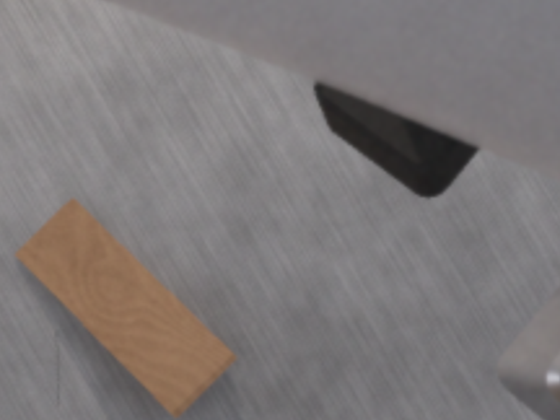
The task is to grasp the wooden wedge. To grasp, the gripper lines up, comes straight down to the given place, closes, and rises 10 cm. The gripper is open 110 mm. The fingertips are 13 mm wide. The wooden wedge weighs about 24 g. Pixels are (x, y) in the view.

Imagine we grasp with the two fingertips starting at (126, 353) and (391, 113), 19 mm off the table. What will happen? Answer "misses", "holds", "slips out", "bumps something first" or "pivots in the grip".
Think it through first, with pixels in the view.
Way in: a finger hits the wooden wedge at (140, 369).
Answer: bumps something first
